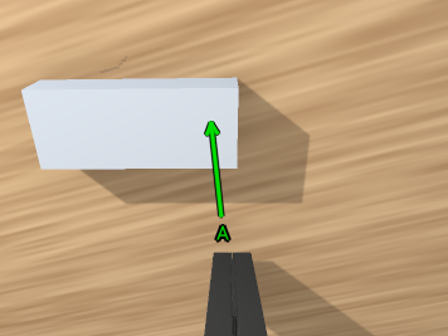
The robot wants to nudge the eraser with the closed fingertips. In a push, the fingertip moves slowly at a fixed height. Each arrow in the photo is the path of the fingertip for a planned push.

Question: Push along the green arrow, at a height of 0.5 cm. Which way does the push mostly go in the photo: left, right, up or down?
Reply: up

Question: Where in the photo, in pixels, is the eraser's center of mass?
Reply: (138, 123)

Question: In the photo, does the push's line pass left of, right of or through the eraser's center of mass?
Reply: Right of it

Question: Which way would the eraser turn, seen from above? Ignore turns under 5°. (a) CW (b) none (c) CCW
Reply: c
